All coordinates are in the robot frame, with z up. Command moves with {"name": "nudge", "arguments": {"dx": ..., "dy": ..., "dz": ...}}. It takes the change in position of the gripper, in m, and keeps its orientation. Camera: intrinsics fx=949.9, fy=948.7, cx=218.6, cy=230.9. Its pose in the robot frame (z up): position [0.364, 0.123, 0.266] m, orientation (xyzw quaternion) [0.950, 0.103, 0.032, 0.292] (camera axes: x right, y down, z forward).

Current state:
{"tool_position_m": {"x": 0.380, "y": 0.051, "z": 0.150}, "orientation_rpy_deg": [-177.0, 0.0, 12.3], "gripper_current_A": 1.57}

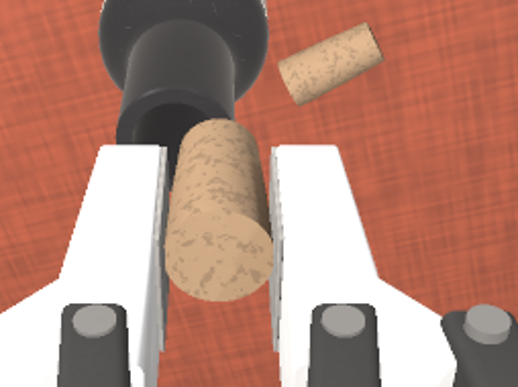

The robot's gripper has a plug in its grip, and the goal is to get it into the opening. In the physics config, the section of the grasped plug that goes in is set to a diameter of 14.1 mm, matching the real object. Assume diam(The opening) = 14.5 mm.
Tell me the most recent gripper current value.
1.57 A
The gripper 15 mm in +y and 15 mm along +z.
{"name": "nudge", "arguments": {"dx": 0.000, "dy": 0.015, "dz": 0.015}}
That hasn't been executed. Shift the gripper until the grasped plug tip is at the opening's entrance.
{"name": "nudge", "arguments": {"dx": -0.007, "dy": -0.004, "dz": -0.008}}
